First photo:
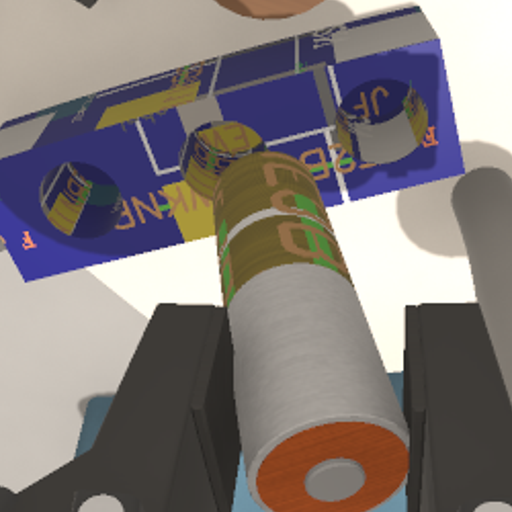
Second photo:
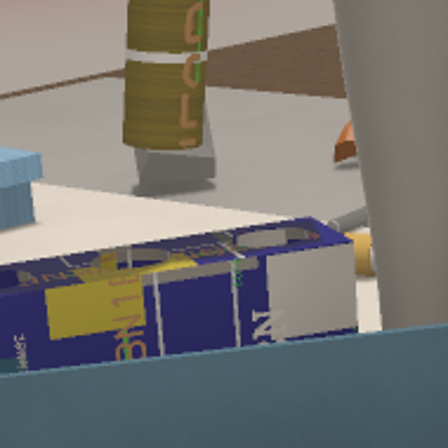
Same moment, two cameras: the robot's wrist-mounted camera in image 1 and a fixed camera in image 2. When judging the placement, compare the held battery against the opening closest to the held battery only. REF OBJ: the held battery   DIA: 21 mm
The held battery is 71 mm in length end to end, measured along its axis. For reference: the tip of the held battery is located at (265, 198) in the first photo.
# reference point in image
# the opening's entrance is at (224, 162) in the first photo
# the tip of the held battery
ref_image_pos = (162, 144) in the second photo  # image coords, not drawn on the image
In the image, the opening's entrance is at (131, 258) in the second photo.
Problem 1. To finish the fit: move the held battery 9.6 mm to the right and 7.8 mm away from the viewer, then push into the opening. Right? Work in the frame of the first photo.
Not yet. That move goes the wrong way. Swing the held battery's rear end 7 degrees to the left, pivoting on its leading end. Shift the held battery 9.6 mm to the left and 7.8 mm away from the viewer. Then push it straight in.
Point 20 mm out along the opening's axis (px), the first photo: (217, 205)
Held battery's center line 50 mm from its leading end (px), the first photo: (305, 368)
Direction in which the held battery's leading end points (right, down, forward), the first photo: [-0.24, -0.47, 0.85]
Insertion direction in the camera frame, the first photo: [-0.11, -0.49, 0.86]
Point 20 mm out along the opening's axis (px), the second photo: (124, 184)
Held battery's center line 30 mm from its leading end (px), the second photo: (167, 27)
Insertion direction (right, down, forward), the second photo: [0.12, 0.92, 0.36]
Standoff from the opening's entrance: 28.4 mm
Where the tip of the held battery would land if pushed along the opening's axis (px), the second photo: (171, 249)
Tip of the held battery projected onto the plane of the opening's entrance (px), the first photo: (268, 137)
